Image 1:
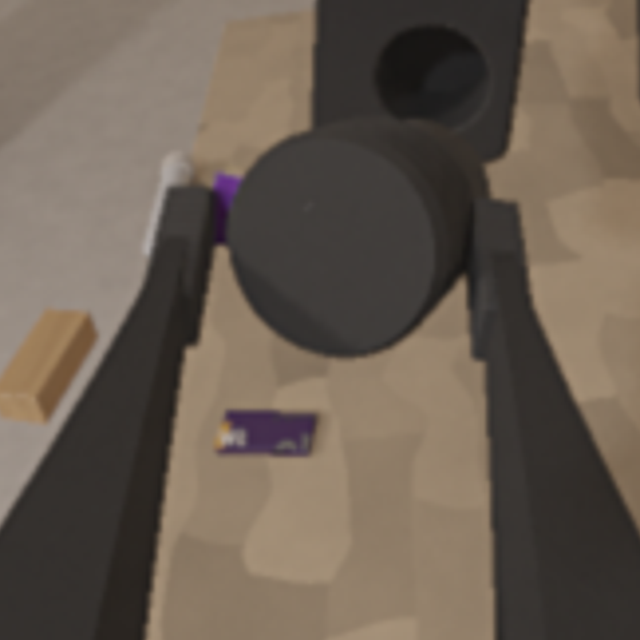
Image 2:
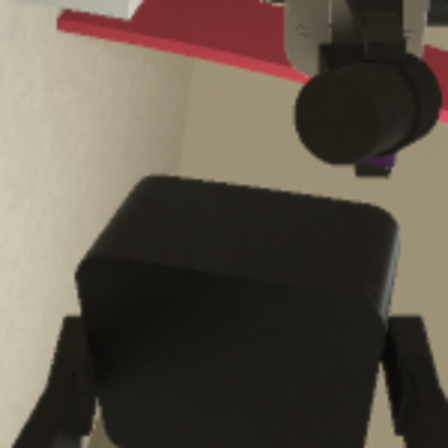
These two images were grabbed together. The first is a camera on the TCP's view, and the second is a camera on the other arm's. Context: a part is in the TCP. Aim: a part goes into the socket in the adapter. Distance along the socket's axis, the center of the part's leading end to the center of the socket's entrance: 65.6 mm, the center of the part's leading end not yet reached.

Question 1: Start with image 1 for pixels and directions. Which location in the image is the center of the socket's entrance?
[432, 80]
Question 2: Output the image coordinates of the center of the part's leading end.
[418, 194]
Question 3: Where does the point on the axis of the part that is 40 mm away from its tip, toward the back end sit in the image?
[340, 241]
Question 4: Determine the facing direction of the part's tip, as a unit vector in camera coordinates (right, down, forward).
[0.33, -0.15, 0.93]
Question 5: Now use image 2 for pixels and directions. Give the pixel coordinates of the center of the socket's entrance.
[243, 272]
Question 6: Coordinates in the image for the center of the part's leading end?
[334, 119]
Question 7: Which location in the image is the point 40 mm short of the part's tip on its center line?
[392, 98]
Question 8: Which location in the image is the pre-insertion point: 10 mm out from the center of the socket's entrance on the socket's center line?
[256, 242]
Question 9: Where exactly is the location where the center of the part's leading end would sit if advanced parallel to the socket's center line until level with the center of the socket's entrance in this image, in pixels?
[279, 270]
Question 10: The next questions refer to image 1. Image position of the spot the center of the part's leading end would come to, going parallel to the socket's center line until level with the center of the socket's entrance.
[442, 54]
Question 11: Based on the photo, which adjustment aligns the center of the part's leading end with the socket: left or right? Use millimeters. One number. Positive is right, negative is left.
-1.2
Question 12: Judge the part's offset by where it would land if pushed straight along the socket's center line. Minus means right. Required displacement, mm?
1.2 mm
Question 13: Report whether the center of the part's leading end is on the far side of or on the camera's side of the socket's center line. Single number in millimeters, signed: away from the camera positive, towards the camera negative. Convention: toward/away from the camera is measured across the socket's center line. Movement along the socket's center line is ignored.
-6.8
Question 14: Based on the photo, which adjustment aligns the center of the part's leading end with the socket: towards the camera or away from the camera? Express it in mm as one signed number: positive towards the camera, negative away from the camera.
-6.8
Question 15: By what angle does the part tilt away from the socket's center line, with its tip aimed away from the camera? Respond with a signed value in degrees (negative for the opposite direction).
18
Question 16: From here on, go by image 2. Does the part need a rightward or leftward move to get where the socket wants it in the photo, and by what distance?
Leftward, 6.0 mm
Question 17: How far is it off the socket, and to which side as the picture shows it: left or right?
6.0 mm to the right
